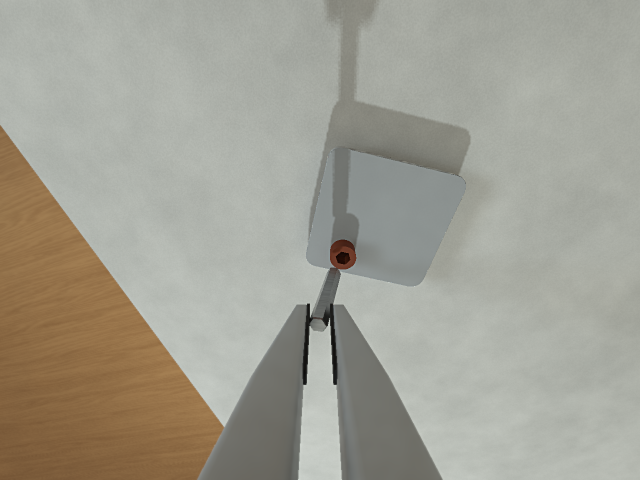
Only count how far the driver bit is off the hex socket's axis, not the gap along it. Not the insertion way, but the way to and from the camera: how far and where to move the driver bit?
5 mm closer to the camera

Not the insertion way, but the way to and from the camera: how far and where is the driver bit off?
5 mm too far from the camera

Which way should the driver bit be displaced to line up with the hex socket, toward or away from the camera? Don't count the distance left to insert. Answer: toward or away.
toward

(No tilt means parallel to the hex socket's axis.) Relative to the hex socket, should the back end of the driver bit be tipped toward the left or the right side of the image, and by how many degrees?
Toward the right side, 9 degrees

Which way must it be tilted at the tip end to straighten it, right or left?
left

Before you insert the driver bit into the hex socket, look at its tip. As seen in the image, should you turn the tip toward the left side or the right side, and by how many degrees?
The left side, 9 degrees

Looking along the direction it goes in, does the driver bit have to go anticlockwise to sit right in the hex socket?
No

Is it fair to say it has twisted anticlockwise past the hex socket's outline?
Yes

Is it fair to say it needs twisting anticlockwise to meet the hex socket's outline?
No

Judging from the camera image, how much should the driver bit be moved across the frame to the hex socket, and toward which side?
5 mm toward the right

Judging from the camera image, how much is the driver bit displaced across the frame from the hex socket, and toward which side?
5 mm toward the left

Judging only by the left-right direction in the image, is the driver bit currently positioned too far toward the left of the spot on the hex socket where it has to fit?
Yes

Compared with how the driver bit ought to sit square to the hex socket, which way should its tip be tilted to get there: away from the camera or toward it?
Toward it
